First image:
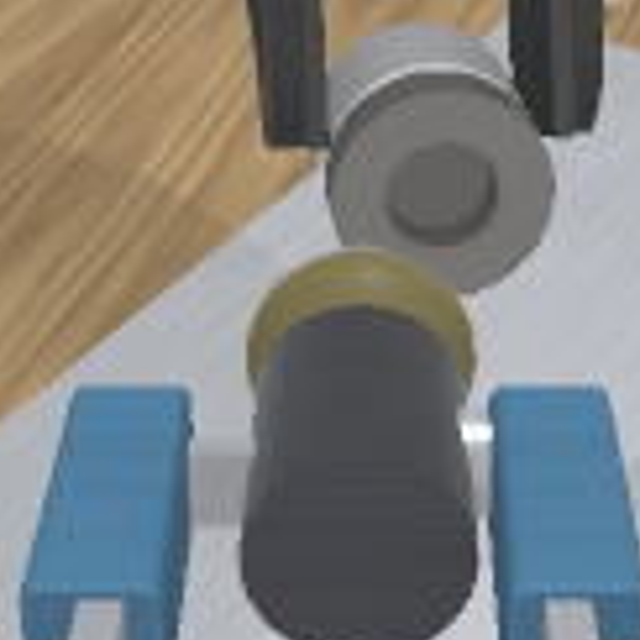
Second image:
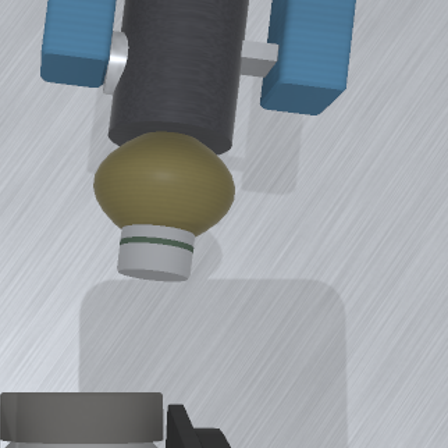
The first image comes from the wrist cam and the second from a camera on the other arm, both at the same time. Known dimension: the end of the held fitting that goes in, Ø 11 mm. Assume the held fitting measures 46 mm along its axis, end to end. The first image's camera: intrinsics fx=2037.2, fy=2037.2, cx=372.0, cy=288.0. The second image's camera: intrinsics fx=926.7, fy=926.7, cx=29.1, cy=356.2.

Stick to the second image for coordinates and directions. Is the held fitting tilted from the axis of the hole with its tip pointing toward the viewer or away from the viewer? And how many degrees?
1° toward
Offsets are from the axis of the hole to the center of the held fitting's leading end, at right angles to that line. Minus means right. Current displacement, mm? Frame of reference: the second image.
-11 mm
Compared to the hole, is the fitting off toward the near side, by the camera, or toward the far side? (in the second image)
Toward the far side, 3 mm.
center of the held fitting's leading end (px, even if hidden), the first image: (361, 293)
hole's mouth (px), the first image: (444, 199)
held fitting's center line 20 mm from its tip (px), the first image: (360, 395)
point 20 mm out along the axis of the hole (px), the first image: (477, 283)
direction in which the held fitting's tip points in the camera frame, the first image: [0.00, -0.45, 0.89]
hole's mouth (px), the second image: (81, 392)
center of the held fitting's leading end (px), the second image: (152, 275)
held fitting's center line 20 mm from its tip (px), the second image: (168, 144)
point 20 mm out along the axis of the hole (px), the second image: (80, 256)
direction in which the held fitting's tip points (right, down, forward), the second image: [-0.13, 0.99, -0.04]
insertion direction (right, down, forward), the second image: [0.00, 1.00, -0.04]
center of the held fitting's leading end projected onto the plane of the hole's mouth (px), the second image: (153, 392)
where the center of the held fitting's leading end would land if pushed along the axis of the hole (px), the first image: (341, 219)
